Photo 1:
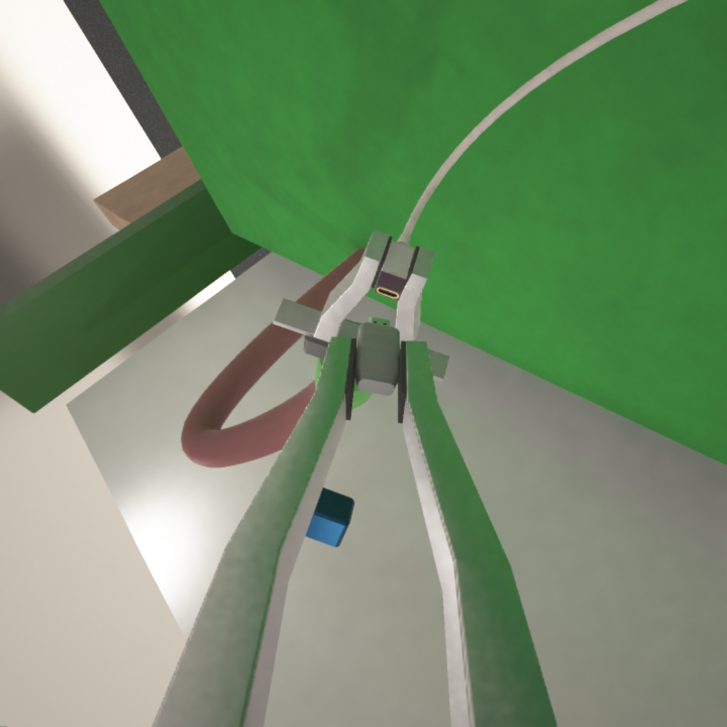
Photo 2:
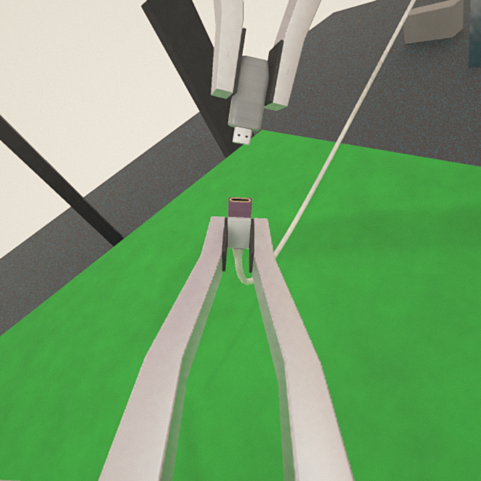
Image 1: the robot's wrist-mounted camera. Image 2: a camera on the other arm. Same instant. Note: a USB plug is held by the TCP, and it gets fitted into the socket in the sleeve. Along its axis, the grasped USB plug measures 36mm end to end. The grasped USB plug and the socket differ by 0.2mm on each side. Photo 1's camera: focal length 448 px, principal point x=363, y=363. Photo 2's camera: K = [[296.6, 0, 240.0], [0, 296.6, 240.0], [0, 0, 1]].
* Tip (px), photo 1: x=379, y=320
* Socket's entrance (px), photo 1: x=387, y=292
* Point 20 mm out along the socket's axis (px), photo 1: x=375, y=330
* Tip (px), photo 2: x=241, y=143
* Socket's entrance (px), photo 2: x=240, y=200
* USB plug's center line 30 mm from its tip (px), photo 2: x=252, y=74
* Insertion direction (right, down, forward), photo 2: [-0.04, 0.83, 0.56]
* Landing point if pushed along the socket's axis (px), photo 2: x=239, y=189
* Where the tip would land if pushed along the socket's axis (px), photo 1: x=394, y=274
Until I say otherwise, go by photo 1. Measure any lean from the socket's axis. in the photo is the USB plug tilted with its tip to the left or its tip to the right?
left
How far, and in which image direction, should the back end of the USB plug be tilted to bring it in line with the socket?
8.4° to the left
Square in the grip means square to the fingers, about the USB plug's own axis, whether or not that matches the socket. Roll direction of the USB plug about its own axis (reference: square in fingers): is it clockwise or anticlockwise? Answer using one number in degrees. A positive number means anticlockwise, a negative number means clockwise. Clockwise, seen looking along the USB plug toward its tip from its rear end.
-10.3
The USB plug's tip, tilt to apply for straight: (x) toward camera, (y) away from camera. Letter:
x
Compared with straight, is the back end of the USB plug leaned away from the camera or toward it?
Toward the camera
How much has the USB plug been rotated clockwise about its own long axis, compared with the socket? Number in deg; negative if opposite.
-3.6
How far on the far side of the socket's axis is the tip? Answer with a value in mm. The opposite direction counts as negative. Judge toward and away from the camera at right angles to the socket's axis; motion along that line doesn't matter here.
-12.5
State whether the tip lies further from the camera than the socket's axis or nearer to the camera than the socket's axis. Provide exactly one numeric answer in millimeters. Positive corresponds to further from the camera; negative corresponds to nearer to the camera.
-12.5
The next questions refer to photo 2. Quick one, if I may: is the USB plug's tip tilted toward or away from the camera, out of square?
Toward
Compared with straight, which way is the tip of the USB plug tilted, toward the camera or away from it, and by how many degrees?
Toward the camera, 20.9°
